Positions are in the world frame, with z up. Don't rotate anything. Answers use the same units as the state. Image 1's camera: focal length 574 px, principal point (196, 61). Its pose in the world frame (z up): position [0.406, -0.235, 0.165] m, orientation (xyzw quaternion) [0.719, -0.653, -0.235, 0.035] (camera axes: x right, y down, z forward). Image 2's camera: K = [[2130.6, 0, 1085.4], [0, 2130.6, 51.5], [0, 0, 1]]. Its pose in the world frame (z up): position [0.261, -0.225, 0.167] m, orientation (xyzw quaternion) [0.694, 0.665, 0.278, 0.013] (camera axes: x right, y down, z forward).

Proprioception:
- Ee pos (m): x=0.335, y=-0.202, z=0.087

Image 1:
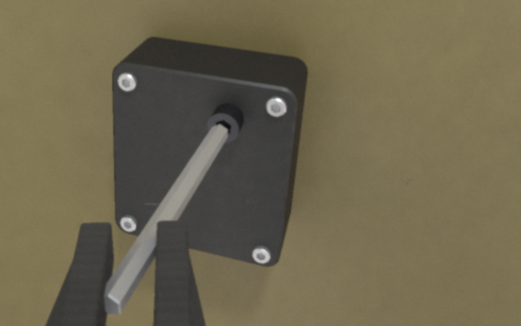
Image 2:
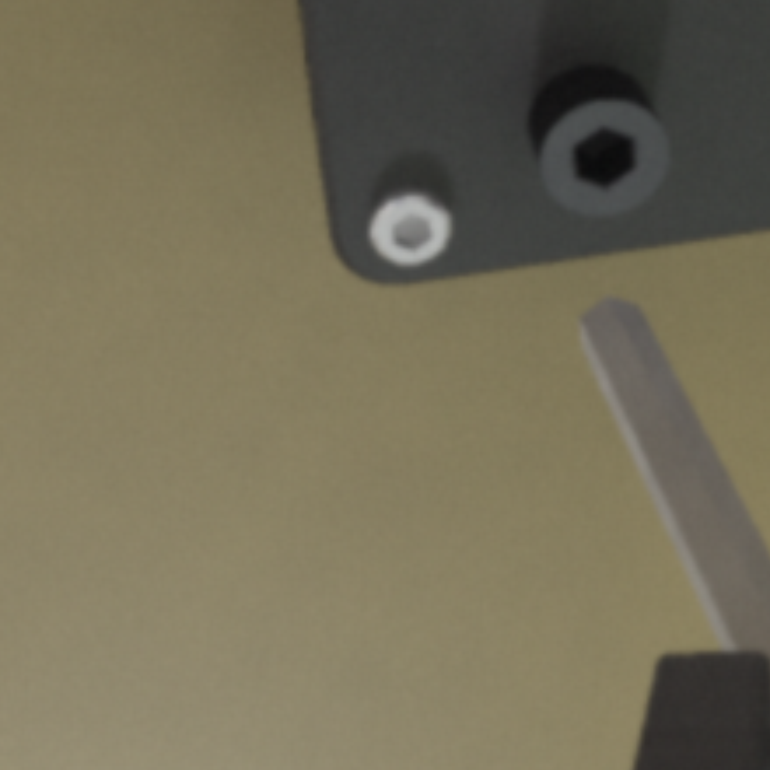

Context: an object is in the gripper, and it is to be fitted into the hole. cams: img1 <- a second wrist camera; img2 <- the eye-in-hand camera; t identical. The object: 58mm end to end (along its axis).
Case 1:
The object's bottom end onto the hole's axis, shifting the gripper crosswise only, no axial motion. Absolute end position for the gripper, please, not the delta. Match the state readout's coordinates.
x=0.329, y=-0.200, z=0.087
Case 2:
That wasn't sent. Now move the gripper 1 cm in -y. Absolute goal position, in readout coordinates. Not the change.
x=0.335, y=-0.212, z=0.087
